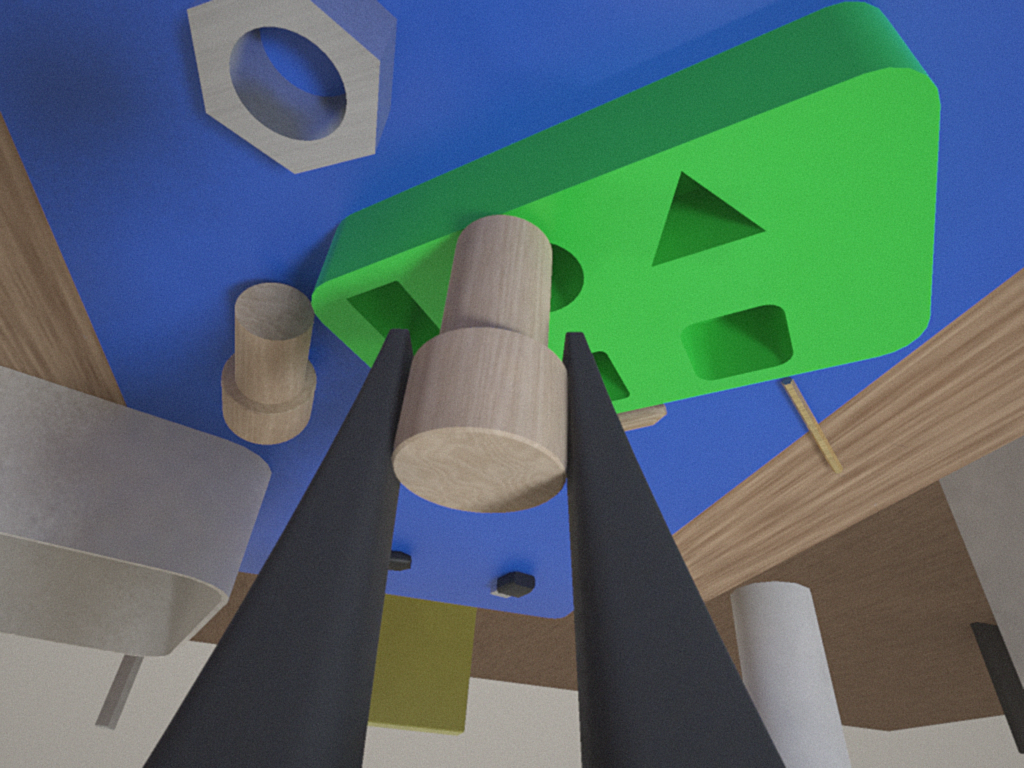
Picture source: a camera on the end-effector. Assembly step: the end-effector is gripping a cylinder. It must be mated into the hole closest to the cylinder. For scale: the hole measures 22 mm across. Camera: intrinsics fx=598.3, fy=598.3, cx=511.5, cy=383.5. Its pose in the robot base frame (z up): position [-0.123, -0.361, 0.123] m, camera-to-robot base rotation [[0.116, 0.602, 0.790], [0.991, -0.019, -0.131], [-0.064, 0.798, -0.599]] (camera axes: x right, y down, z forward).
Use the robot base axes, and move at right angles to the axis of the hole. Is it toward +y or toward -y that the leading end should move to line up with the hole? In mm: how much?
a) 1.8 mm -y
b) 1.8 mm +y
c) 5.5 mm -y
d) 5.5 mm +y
d
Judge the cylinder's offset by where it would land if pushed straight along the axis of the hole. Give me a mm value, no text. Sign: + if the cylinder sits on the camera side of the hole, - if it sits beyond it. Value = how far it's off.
8.1
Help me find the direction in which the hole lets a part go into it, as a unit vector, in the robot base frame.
[0.00, 0.00, -1.00]
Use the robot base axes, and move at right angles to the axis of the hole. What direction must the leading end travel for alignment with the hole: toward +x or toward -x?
+x
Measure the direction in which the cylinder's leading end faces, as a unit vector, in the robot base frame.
[-0.01, 0.01, -1.00]
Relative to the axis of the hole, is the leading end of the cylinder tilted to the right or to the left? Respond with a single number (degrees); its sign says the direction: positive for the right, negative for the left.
0
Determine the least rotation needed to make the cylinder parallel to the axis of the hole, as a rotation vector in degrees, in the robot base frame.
[0, 0, 0]
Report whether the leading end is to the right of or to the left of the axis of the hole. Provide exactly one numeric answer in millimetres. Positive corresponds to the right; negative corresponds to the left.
-7.0
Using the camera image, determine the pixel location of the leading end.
(503, 254)
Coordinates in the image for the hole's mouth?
(534, 279)
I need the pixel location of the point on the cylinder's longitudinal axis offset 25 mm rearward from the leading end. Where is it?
(493, 346)
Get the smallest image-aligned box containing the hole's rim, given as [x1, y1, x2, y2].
[485, 240, 584, 314]
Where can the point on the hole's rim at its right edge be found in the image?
(583, 283)
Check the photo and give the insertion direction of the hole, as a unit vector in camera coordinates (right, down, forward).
[0.06, -0.80, 0.60]
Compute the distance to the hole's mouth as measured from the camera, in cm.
13.5 cm
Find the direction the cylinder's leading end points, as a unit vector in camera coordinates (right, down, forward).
[0.07, -0.80, 0.59]
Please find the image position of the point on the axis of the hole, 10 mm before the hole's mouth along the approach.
(532, 312)
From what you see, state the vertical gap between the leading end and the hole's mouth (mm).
2.0
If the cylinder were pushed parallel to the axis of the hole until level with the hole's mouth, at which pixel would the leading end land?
(504, 248)
